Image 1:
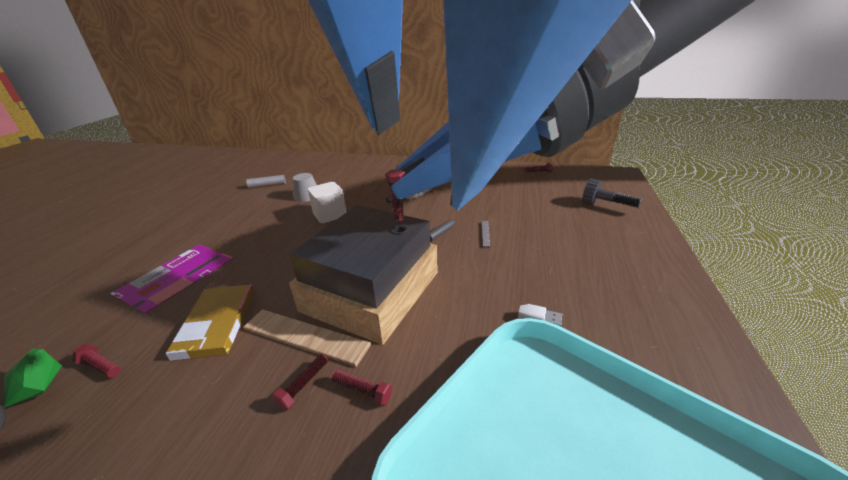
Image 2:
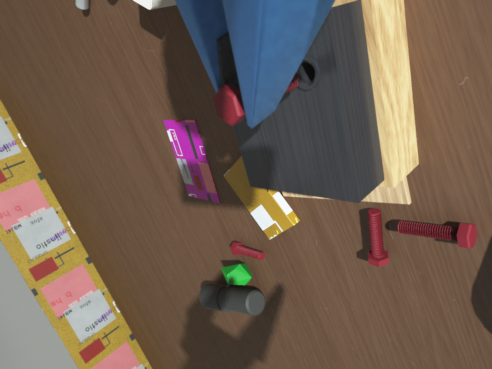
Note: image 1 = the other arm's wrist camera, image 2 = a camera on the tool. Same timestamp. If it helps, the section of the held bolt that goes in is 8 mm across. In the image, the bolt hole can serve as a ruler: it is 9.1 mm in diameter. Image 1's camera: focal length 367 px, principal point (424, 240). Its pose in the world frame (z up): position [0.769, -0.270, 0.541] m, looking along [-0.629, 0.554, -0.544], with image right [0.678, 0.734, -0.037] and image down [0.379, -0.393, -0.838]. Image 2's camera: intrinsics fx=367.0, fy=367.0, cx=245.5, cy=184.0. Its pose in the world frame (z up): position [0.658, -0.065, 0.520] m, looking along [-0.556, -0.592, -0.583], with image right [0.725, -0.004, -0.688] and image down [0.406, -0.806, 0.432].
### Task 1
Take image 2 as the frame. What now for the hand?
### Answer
It's lined up and straight, so push it straight in.
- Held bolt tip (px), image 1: (398, 218)
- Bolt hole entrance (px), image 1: (399, 228)
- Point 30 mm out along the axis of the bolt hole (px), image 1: (396, 194)
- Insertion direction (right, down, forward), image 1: [0.04, 0.84, 0.54]
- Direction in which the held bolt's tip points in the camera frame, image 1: [0.04, 0.84, 0.54]
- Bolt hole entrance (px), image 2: (304, 73)
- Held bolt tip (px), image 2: (292, 78)
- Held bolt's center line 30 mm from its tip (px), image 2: (241, 100)
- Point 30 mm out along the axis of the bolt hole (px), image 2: (257, 93)
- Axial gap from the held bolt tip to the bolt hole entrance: 8.8 mm
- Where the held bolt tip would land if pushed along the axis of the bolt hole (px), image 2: (304, 73)
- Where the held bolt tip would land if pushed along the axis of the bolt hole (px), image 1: (399, 228)
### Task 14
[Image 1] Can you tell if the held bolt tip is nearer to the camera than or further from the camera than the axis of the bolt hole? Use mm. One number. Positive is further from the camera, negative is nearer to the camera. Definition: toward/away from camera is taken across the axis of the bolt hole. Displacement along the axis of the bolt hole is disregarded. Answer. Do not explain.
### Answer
0.0
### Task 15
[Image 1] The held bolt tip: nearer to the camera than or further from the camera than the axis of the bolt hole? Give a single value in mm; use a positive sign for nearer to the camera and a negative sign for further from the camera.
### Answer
0.0
